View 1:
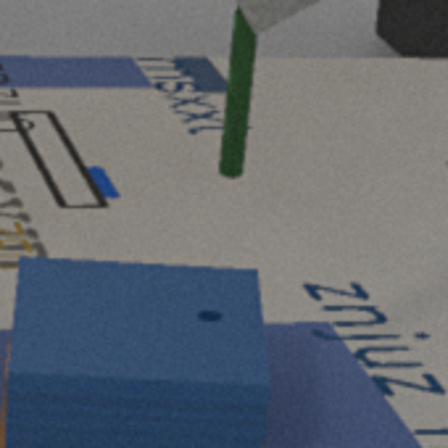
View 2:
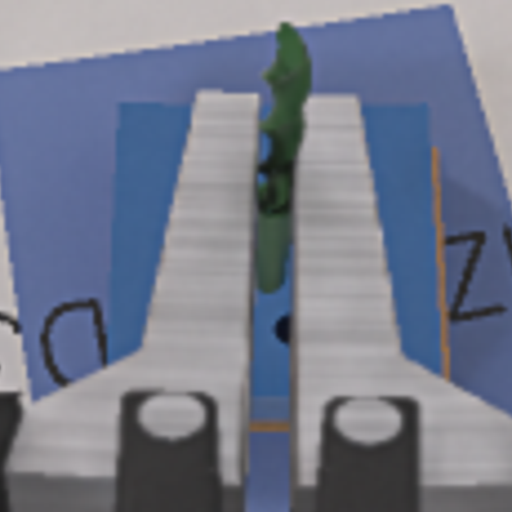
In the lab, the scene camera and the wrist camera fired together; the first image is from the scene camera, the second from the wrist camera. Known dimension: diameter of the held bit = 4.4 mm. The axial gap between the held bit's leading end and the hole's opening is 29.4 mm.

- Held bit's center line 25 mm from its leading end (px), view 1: x=244, y=38
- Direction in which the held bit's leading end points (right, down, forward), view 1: [-0.10, 0.89, 0.45]
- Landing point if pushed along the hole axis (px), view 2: x=267, y=338
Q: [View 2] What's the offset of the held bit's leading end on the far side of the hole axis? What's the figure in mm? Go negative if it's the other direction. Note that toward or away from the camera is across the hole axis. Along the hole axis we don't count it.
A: -1.5
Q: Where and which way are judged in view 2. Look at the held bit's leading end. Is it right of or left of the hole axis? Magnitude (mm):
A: Left, 3.2 mm
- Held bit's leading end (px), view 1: x=230, y=174
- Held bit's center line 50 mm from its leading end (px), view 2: x=282, y=123
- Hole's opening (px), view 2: x=290, y=329
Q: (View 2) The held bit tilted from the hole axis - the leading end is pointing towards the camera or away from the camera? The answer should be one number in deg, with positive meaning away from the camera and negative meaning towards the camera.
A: 1
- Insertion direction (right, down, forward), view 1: [-0.08, 0.88, 0.47]
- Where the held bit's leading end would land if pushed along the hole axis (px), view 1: x=217, y=324
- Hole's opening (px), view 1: x=210, y=316
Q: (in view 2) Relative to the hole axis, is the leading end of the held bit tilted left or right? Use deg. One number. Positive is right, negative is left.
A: -1
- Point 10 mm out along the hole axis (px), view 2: x=291, y=310
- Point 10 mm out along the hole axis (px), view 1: x=214, y=266
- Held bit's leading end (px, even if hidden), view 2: x=267, y=277
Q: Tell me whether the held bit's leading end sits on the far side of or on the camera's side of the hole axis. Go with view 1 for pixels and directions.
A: Camera's side
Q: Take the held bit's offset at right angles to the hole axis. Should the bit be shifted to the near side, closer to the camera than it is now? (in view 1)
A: No
